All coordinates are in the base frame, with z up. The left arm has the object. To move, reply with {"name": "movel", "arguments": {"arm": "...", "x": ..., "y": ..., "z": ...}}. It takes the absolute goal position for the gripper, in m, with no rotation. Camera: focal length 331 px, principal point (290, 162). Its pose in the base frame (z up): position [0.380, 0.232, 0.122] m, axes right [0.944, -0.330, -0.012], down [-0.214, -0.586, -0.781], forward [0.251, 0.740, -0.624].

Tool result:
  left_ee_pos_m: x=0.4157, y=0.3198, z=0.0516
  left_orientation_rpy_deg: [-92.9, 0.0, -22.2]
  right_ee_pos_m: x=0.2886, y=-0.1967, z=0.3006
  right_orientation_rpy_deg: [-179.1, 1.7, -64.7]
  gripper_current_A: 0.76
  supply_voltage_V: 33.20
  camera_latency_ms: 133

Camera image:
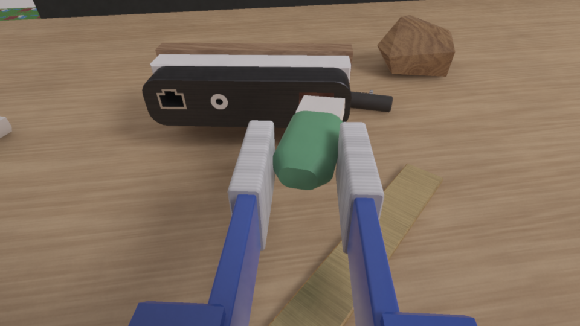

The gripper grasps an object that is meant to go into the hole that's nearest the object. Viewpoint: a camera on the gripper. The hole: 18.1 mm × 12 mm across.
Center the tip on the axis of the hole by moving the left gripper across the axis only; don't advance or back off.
{"name": "movel", "arguments": {"arm": "left", "x": 0.4132, "y": 0.3208, "z": 0.0381}}
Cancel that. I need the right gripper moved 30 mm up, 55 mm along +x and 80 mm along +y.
{"name": "movel", "arguments": {"arm": "right", "x": 0.3436, "y": -0.1167, "z": 0.3306}}
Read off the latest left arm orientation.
[-92.9, 0.0, -22.2]
